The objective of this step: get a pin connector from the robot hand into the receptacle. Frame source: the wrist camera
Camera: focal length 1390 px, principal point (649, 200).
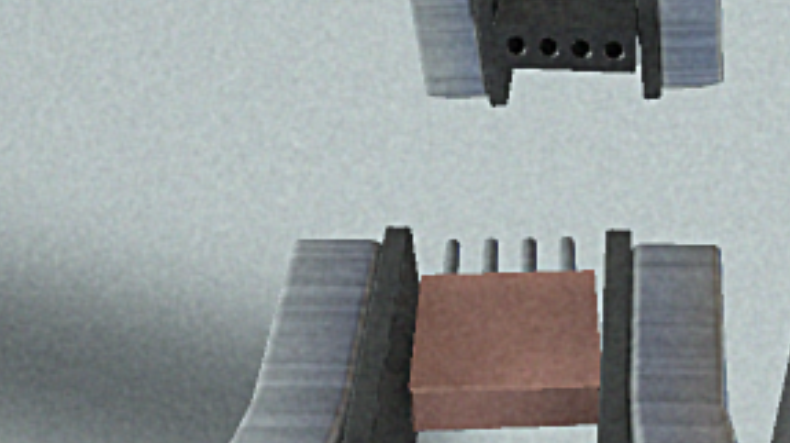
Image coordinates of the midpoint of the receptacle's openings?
(564, 48)
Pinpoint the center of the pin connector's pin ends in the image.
(510, 243)
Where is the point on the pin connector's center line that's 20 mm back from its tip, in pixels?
(507, 383)
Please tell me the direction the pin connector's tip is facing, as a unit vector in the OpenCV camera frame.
[-0.08, -0.53, 0.84]
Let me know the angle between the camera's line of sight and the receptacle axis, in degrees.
21.8°
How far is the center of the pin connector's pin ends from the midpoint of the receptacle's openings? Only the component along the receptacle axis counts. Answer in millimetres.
28 mm
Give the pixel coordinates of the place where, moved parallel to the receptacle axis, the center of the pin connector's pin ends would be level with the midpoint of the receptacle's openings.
(533, 119)
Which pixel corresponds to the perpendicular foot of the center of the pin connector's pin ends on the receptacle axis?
(547, 163)
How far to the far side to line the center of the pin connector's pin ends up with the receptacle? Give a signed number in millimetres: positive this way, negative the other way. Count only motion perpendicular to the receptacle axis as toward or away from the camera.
-9
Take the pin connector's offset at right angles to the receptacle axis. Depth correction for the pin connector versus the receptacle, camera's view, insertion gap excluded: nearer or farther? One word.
nearer
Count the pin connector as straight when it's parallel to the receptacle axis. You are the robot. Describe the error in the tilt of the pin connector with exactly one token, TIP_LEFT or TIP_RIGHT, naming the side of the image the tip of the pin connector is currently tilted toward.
TIP_LEFT
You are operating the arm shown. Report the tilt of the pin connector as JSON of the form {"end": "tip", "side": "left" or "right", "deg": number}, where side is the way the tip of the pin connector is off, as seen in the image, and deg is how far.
{"end": "tip", "side": "left", "deg": 5.2}
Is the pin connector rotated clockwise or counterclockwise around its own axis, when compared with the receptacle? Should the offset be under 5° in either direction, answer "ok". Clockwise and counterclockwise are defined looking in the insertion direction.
ok
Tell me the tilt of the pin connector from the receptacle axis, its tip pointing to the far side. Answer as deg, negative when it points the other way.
-3.8
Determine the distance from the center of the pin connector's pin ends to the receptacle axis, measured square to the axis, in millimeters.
9 mm
